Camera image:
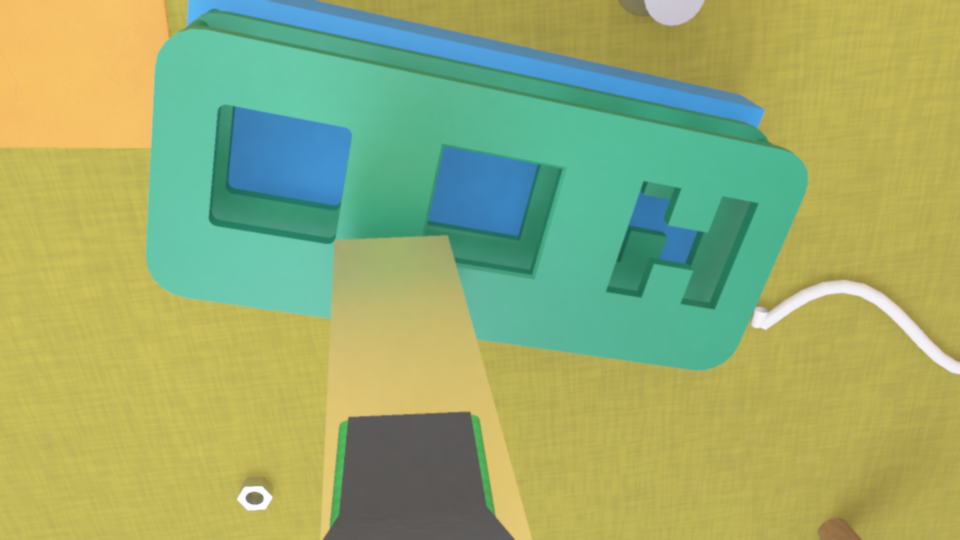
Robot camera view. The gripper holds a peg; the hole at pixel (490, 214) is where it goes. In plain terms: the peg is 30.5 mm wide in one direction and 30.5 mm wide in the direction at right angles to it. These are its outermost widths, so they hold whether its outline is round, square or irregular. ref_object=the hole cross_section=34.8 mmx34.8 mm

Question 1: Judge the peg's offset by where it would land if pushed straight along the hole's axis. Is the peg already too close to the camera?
No
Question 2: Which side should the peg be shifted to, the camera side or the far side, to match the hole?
The camera side, 12 mm.
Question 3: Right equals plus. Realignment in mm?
30 mm
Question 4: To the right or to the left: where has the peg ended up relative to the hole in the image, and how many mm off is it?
To the left, 30 mm
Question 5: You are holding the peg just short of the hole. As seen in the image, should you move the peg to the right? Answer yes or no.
Yes
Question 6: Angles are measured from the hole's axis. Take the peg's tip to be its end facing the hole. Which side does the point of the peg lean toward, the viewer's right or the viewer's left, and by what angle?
The viewer's left, 2.7°
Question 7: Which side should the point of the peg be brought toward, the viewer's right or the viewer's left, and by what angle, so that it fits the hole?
The viewer's right, 2.7°
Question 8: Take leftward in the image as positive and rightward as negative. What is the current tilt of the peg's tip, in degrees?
2.7°
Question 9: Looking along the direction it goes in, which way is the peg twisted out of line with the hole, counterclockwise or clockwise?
It's twisted 11.7° counterclockwise out of line.
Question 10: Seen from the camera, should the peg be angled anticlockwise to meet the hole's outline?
No
